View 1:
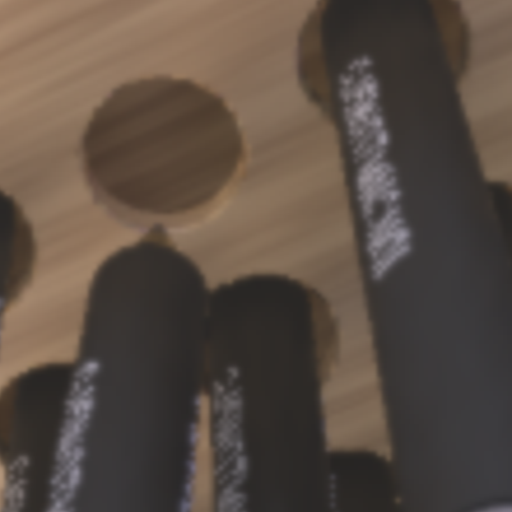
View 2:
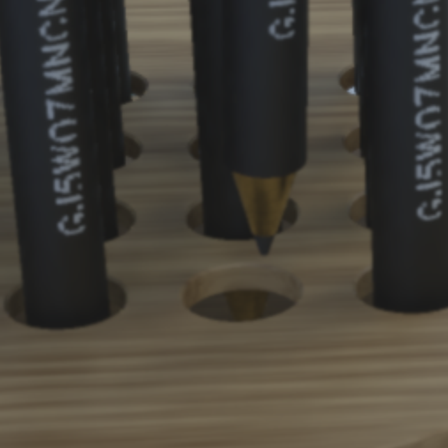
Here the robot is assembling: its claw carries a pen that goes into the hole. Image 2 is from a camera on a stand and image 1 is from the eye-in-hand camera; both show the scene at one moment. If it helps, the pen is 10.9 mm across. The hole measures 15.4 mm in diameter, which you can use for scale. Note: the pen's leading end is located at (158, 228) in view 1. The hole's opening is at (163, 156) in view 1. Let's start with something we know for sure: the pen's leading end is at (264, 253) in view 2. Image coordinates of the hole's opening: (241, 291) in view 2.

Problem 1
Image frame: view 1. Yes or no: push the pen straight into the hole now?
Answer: No. Swing the pen's back end 3° to the right, pivoting on its leading end. Shift the pen 6 mm nearer to the camera. Then slide it straight in.
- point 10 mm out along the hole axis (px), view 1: (162, 202)
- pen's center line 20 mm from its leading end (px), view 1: (144, 329)
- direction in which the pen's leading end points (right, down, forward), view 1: [0.08, -0.59, 0.81]
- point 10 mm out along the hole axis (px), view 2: (237, 223)
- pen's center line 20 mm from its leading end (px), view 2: (265, 118)
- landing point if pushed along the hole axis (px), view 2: (265, 271)
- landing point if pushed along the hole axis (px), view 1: (158, 217)
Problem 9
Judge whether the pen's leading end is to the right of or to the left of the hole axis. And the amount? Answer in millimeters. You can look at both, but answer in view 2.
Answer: 3 mm right
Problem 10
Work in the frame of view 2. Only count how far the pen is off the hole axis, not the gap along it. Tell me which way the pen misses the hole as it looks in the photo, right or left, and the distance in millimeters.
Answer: Right, 3 millimeters
